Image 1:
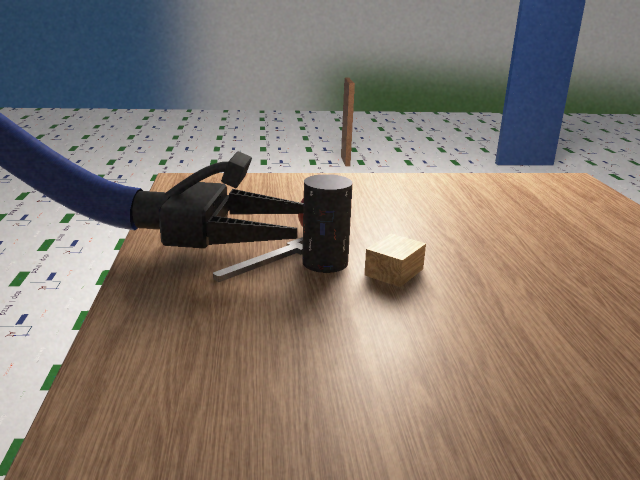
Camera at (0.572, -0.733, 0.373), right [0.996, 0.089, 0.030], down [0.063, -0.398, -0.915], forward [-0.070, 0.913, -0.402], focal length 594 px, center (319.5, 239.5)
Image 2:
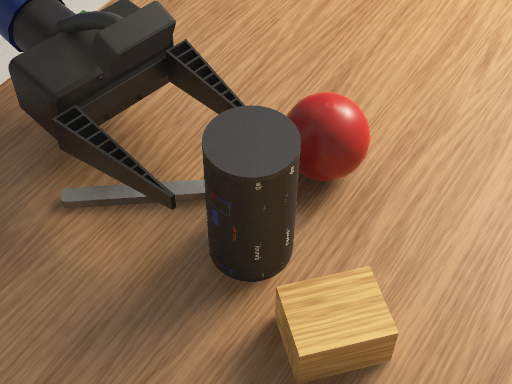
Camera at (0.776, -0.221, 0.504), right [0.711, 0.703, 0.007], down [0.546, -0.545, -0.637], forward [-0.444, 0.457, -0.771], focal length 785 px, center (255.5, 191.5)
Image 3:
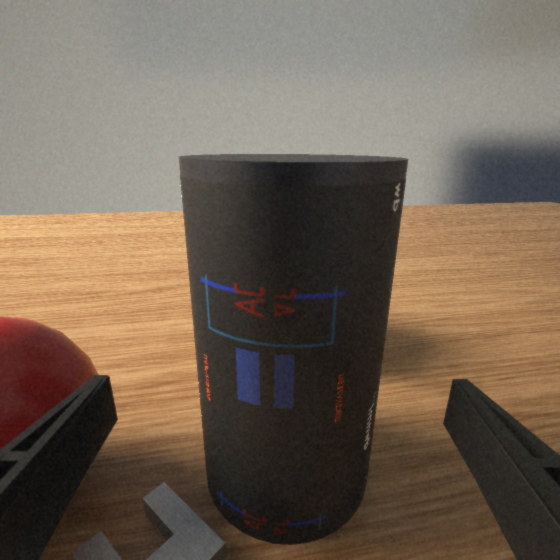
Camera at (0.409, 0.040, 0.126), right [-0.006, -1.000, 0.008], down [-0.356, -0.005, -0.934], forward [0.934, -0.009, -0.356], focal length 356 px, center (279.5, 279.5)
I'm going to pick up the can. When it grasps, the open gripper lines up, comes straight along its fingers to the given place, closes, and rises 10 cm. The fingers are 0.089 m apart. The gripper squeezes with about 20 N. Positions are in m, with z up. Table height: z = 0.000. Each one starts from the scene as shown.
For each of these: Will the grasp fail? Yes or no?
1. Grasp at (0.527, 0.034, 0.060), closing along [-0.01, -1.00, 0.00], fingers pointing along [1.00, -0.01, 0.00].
No
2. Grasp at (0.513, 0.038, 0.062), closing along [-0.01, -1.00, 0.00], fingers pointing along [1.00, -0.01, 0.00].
No
